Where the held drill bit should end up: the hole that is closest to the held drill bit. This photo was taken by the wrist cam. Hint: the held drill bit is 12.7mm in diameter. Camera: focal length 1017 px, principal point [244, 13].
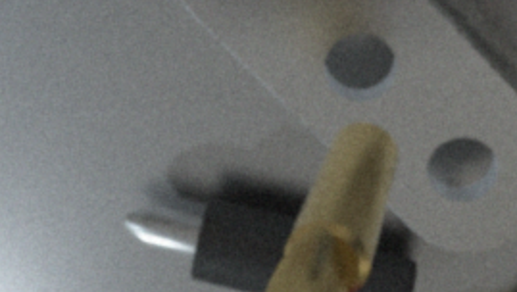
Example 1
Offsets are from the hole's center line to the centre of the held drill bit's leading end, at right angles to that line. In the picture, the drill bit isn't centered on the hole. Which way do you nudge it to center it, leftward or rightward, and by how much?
Rightward, 0.6 mm
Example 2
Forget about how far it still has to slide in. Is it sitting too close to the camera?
No
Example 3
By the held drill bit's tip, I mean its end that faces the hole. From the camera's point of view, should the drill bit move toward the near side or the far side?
Toward the near side.
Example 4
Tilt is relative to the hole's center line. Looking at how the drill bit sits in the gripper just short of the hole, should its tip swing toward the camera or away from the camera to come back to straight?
Its tip should swing 2° toward the camera.
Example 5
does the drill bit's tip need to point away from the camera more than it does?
no
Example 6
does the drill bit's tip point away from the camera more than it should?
yes
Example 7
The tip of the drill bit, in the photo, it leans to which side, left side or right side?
right
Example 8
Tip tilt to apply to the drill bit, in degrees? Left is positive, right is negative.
+10°
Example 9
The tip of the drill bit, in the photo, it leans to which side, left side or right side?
right
